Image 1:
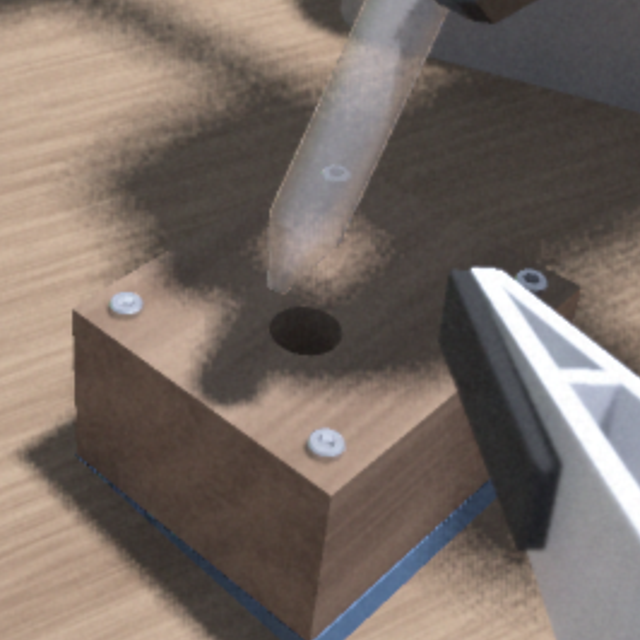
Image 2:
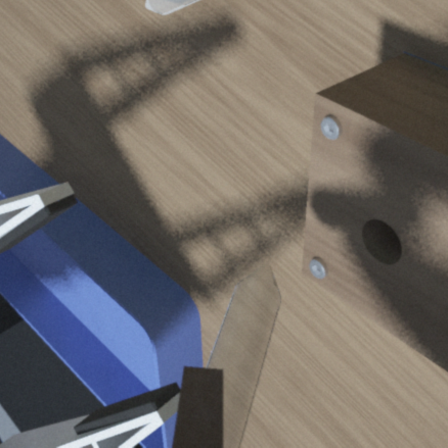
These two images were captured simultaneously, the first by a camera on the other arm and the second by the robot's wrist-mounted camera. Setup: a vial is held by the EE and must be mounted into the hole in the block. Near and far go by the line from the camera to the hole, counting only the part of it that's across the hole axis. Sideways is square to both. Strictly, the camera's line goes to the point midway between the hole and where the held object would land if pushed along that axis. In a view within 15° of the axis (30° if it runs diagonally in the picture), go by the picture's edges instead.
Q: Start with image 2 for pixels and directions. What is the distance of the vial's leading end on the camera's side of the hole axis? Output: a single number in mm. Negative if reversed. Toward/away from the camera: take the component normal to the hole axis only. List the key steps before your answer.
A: Image 2: leading end at [266, 268], hole at [381, 242]
Image 1: leading end at [275, 289], hole at [305, 330]
Let g be the gap along the axis, d the offset away from image 2's camera, and s the offset downward in image 2
s ≈ -8.3 mm
In image 2 it looks 22.4 mm out along the axis: 0.75 g + 0.66 d + 0.02 s = 22.4
In image 1 it looks 4.6 mm out along the axis: 0.75 g - 0.63 d + 0.19 s = 4.6
Solving: g = 18.9 mm, d = 12.7 mm
Answer: -12.7

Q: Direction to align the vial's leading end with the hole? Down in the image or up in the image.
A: down

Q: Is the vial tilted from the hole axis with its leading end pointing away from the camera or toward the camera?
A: away
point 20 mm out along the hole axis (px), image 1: [318, 216]
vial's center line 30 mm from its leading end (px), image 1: [379, 64]
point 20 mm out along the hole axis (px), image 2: [316, 287]
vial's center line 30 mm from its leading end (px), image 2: [231, 379]
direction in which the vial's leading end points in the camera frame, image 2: [0.19, -0.48, 0.85]
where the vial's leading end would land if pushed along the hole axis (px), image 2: [327, 230]
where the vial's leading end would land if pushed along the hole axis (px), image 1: [265, 399]
